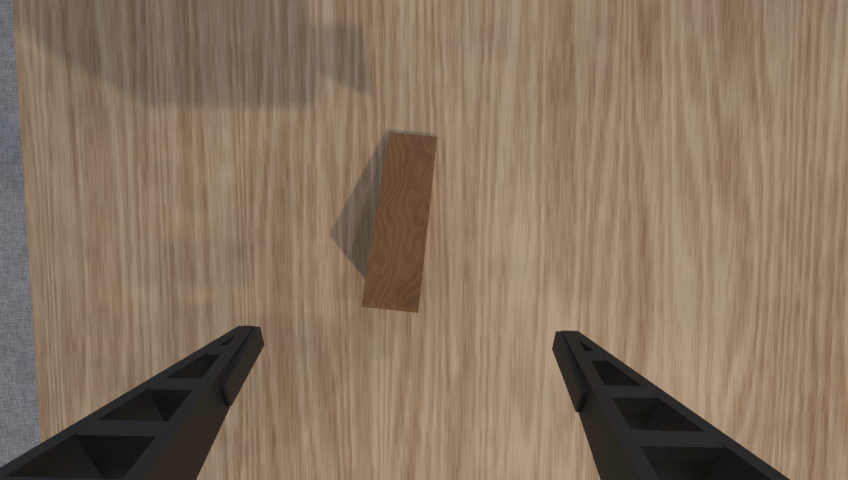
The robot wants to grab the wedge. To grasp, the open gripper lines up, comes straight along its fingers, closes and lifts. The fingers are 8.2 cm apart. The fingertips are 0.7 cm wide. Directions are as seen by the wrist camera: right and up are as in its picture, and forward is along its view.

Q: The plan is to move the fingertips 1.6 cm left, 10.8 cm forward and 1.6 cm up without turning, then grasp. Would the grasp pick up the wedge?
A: Yes
